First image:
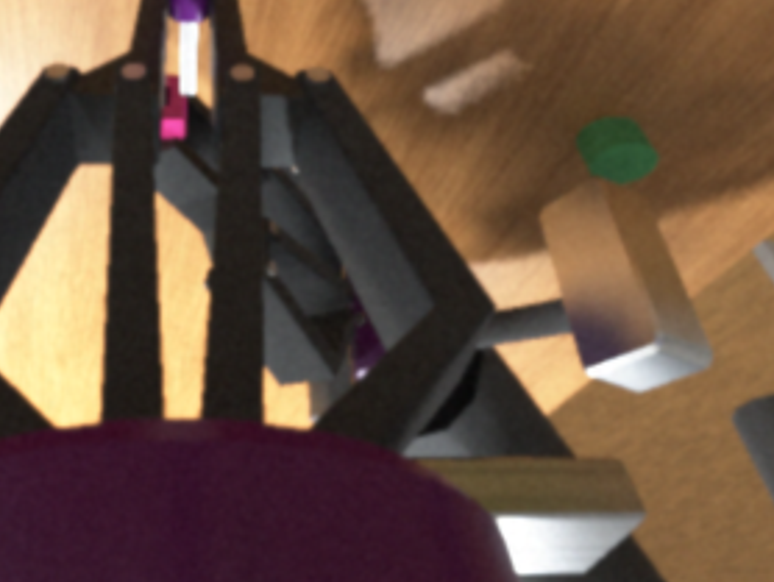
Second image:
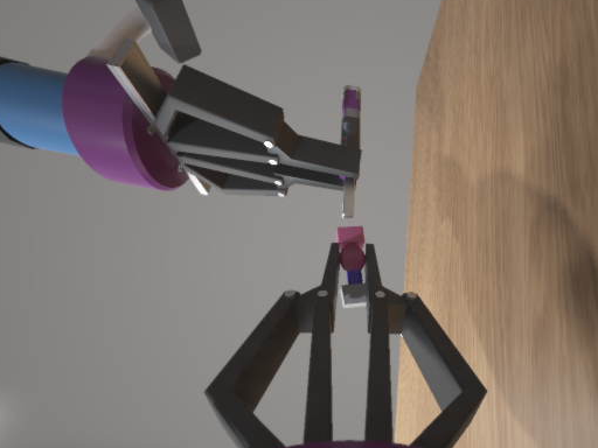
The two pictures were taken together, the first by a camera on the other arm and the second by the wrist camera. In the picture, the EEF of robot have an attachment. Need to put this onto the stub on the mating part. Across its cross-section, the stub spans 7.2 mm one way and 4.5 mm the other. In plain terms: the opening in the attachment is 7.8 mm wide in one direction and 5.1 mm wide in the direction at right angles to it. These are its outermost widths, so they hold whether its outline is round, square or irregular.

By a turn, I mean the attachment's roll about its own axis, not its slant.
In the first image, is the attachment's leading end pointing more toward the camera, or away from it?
Toward
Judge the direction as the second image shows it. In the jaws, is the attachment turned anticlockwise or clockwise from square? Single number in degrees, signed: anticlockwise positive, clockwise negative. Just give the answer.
-5
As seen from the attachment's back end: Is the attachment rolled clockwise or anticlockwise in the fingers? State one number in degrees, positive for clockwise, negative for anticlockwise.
5
